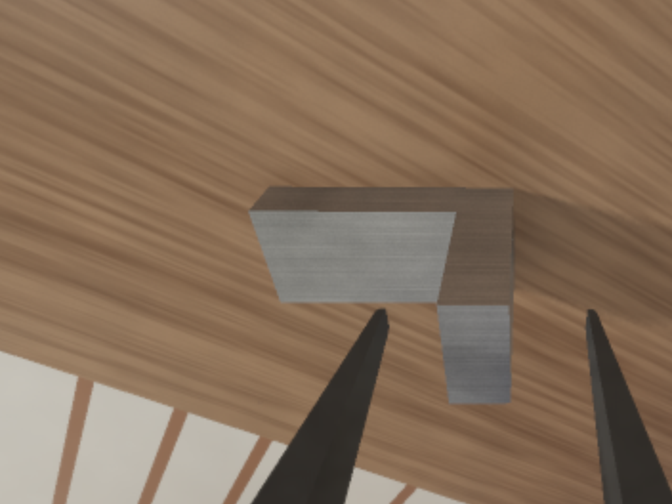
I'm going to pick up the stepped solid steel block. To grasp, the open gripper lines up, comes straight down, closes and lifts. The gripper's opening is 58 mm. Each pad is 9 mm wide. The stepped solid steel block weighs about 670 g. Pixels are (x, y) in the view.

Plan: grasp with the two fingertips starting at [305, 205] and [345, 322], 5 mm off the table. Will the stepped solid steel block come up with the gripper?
No
